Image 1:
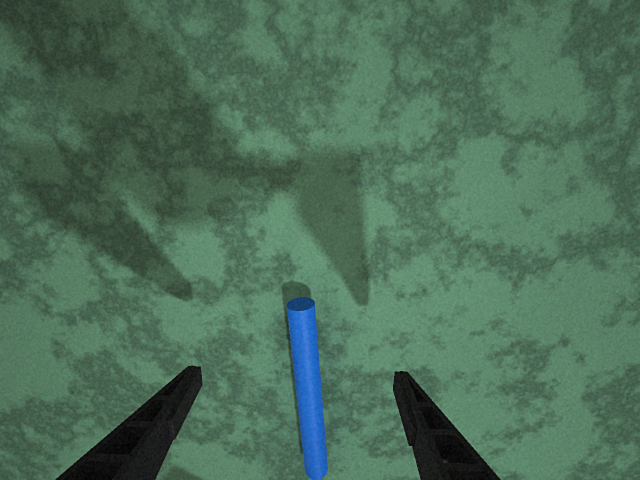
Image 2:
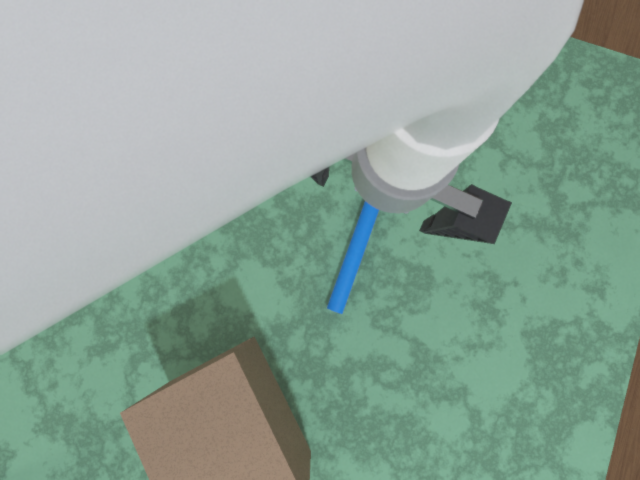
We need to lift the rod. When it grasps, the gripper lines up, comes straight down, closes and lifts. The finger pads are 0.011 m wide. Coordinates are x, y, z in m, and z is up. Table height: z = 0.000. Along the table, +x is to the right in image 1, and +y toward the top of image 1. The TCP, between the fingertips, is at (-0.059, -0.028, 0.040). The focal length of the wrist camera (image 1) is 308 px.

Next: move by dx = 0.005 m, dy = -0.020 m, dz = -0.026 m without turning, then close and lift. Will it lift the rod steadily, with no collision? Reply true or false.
false

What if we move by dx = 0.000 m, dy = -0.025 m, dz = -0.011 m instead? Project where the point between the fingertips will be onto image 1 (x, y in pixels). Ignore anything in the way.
(300, 400)

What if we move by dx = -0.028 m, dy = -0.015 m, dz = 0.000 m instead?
(243, 401)

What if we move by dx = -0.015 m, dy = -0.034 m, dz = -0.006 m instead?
(272, 420)
